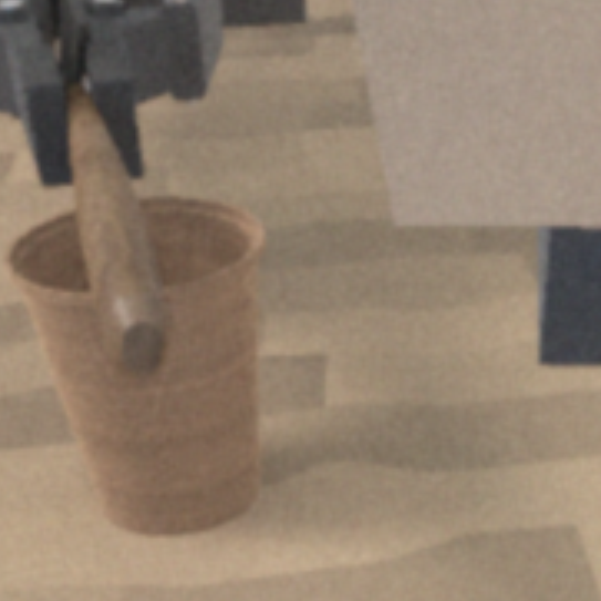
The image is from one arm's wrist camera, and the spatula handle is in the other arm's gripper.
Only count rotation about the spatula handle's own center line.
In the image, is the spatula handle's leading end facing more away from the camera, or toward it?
Toward
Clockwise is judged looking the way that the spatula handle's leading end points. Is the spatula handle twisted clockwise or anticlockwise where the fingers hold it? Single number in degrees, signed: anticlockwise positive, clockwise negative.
11
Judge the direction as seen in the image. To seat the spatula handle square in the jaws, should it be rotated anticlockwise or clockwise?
Anticlockwise
